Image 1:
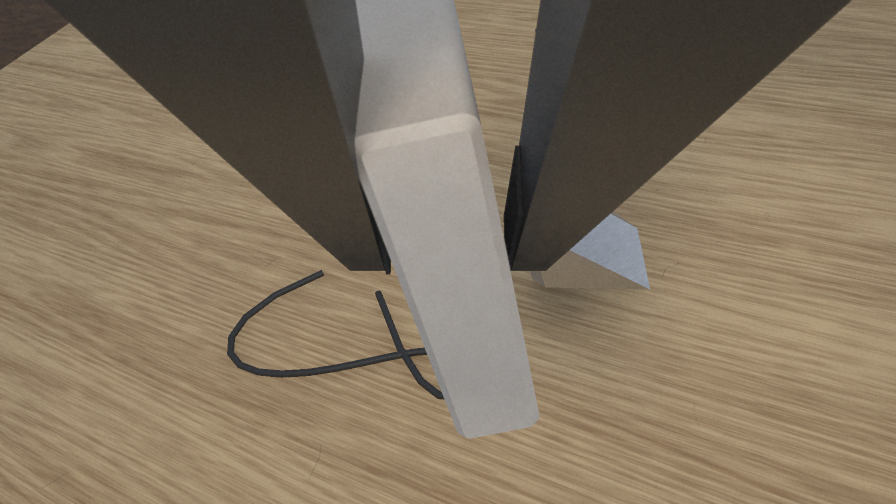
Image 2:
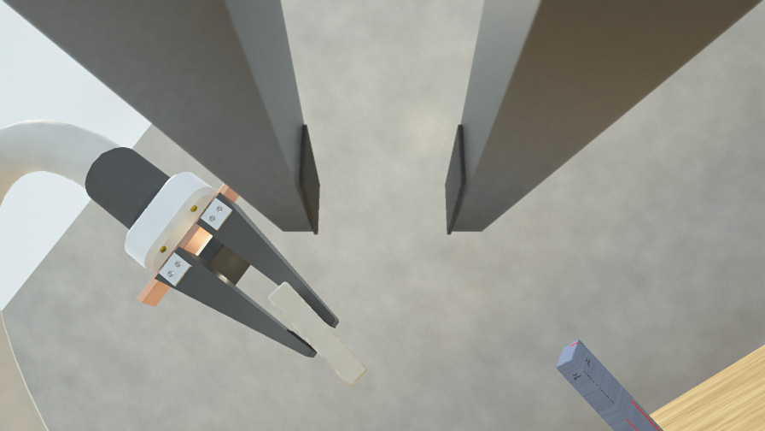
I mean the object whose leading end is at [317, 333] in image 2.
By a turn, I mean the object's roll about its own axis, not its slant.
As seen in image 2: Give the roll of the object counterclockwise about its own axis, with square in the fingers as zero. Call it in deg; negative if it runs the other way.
-11
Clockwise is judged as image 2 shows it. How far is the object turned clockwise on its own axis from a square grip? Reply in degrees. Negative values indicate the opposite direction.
11
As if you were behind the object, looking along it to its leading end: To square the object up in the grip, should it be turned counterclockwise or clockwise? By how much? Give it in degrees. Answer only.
clockwise, 11°
